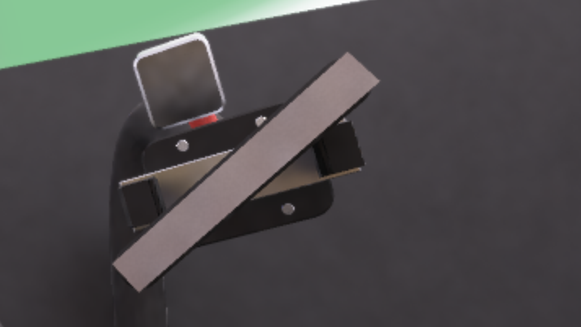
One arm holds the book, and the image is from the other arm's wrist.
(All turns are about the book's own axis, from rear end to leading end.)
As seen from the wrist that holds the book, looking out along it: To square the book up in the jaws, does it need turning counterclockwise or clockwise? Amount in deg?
27° counterclockwise
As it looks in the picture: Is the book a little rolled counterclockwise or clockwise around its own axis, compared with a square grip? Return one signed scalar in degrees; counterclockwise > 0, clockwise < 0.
27
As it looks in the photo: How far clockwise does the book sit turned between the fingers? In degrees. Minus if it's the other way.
-27
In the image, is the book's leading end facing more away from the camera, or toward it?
Toward
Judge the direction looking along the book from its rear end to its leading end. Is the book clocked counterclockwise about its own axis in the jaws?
No
